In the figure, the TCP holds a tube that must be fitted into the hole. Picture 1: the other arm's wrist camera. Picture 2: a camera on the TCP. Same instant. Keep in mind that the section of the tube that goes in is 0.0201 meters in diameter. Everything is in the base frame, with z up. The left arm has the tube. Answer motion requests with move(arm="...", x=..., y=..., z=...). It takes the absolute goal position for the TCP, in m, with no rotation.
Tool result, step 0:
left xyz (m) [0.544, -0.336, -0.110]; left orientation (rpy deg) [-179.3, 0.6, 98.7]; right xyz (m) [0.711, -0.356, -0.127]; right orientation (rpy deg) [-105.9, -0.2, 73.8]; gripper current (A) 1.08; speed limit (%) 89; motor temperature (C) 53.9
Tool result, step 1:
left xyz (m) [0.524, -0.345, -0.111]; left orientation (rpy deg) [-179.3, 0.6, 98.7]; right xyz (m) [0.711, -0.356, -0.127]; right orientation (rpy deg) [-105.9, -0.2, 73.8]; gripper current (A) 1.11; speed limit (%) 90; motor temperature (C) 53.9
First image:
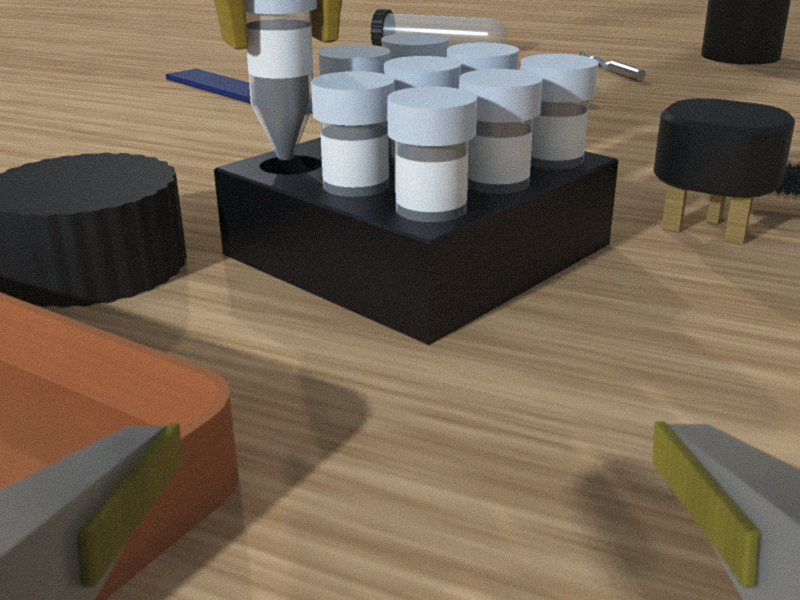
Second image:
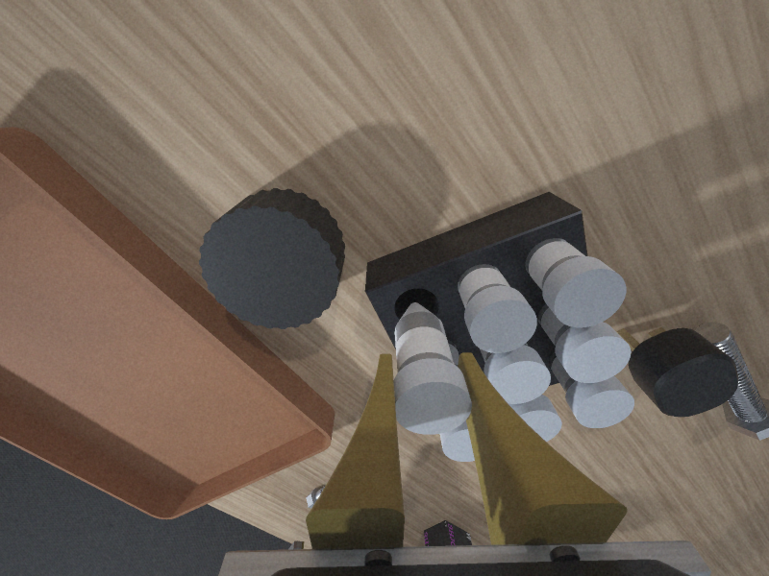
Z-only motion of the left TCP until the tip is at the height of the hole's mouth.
move(arm="left", x=0.524, y=-0.345, z=-0.113)
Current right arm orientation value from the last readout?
[-105.9, -0.2, 73.8]
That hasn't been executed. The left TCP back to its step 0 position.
move(arm="left", x=0.544, y=-0.336, z=-0.110)
